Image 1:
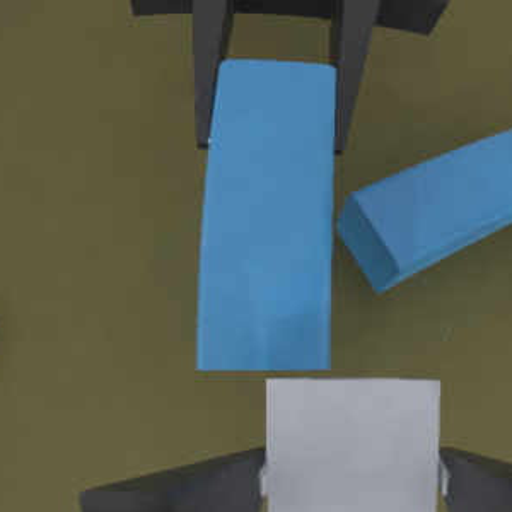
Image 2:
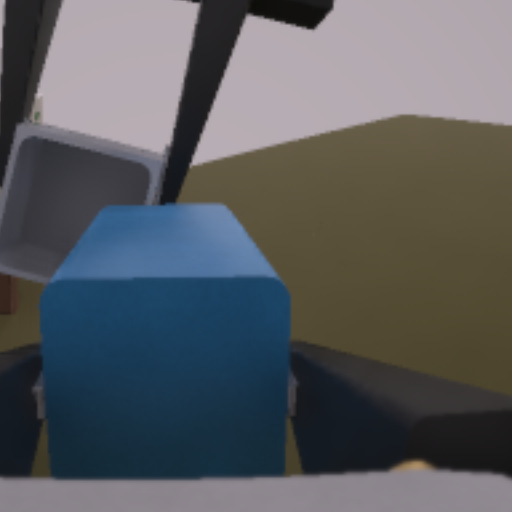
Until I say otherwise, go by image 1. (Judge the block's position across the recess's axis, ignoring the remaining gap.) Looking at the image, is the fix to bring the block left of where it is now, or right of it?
The fix is to bring it right.
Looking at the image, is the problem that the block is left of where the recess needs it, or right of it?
It's left of it.
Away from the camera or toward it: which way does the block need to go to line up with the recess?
toward
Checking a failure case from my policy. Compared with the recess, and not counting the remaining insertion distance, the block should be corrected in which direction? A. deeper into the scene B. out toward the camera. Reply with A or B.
B
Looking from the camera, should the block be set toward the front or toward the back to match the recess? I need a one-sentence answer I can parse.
It should be set toward the front.
